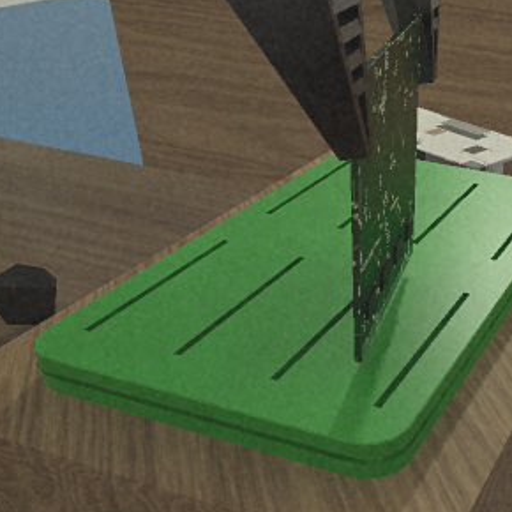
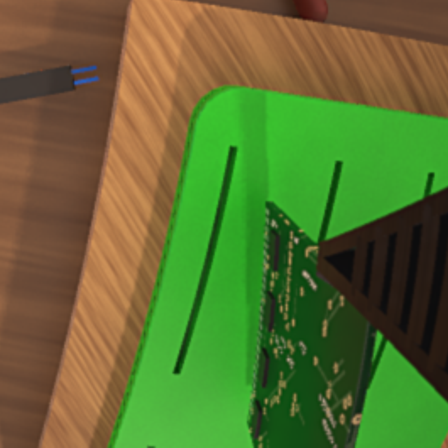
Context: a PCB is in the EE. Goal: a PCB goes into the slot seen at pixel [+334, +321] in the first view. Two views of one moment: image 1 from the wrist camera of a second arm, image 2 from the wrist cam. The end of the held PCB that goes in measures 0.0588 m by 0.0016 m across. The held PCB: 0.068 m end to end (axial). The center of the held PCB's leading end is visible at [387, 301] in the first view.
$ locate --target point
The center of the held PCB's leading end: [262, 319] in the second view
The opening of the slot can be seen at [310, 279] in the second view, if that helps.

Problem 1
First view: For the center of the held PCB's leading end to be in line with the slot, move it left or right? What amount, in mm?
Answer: 14.5 mm left

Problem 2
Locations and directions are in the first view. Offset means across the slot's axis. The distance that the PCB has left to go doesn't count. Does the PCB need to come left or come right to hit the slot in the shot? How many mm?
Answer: Left, 14.5 mm

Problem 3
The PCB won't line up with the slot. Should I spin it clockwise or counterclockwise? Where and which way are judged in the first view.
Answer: Spin it 12° clockwise.

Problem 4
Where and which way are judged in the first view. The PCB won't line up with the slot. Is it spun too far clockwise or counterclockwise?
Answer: It's spun 12° too far counterclockwise.

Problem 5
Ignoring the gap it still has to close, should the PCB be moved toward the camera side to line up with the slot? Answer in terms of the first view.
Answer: Yes

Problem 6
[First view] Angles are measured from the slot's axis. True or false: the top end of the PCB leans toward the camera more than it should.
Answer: True

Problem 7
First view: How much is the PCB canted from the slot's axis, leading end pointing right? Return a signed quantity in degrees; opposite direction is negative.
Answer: -2

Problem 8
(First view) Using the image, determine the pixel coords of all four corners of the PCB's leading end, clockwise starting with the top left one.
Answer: [407, 252], [412, 253], [361, 361], [355, 360]

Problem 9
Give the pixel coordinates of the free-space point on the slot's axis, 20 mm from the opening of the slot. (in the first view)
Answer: [329, 254]

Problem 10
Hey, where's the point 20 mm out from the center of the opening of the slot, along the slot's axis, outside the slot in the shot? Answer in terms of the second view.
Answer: [337, 311]

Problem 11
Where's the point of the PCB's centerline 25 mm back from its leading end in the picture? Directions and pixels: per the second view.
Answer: [283, 365]

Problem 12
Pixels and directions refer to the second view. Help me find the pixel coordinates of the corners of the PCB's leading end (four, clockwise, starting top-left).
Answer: [265, 204], [272, 204], [253, 418], [247, 419]

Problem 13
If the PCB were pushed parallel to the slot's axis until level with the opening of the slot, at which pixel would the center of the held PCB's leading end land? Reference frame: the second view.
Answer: [258, 313]

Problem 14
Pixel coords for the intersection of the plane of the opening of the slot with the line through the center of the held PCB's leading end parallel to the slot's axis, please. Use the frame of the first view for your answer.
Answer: [387, 312]
